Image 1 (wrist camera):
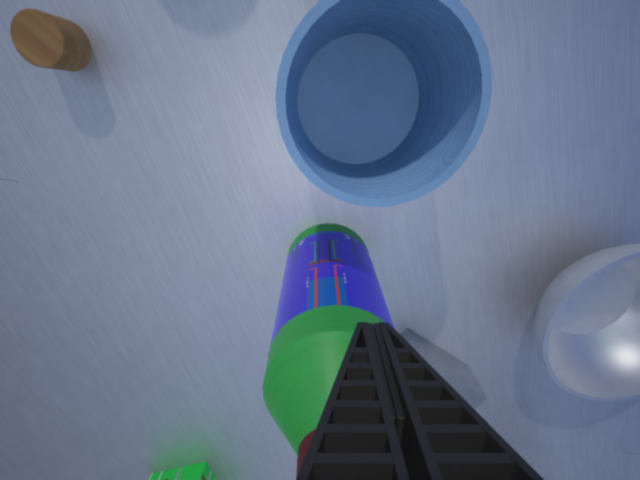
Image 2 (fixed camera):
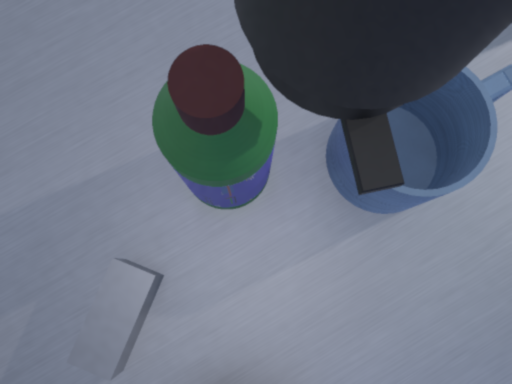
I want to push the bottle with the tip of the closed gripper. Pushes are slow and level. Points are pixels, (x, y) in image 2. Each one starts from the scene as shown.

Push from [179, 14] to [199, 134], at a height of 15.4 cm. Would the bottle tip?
Yes.

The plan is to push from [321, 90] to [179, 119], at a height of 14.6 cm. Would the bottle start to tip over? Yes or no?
Yes
